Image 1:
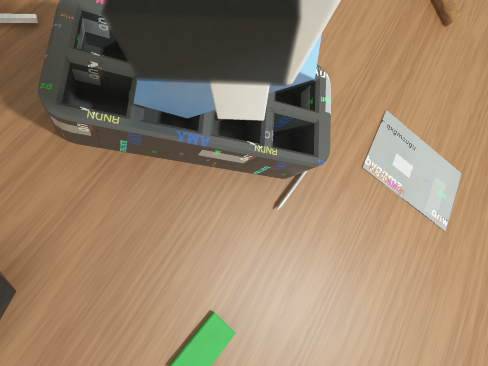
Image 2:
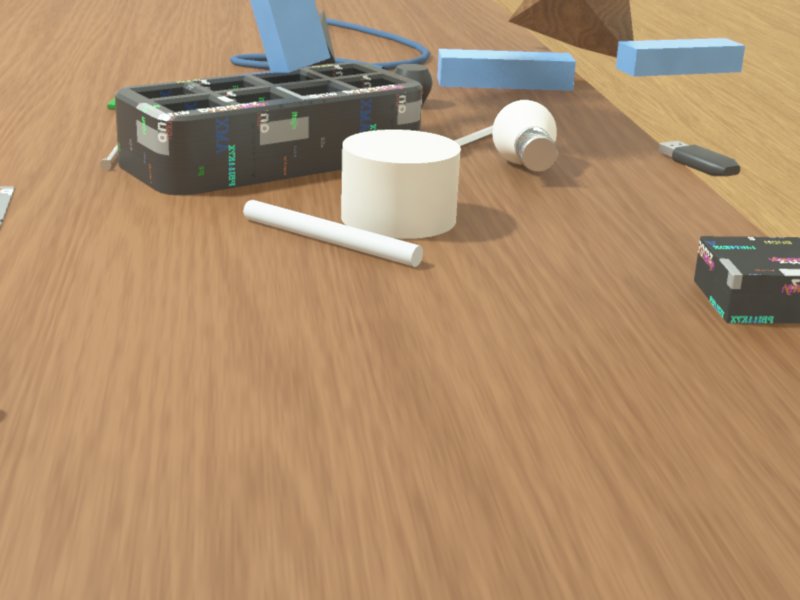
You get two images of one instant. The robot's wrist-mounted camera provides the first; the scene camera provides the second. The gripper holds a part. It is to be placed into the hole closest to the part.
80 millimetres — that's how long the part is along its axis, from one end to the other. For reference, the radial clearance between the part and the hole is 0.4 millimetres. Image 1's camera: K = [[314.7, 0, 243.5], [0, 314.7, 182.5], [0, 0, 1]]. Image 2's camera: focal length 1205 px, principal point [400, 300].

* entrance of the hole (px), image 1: [174, 105]
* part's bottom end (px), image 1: [164, 91]
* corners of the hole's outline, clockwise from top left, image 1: [149, 79], [202, 93], [198, 129], [143, 118]
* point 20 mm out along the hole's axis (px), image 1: [183, 84]
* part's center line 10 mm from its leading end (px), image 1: [172, 86]
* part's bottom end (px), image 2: [300, 65]
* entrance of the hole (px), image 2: [287, 76]
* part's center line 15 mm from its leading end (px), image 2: [291, 34]
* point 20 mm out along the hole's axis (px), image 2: [288, 34]
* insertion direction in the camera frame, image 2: [-0.04, 0.92, 0.40]
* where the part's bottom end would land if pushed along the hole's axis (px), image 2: [300, 76]
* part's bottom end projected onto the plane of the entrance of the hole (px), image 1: [163, 96]
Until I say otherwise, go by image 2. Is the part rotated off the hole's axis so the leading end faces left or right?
right
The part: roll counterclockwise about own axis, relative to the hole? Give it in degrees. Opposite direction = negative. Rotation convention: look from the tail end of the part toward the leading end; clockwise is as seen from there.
+1
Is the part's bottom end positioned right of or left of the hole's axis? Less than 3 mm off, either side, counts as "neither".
right
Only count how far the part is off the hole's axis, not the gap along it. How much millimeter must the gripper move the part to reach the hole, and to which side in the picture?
6 mm to the left
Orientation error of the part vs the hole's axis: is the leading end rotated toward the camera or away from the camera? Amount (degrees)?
4° toward
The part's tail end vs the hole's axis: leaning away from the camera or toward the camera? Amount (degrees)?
4° away
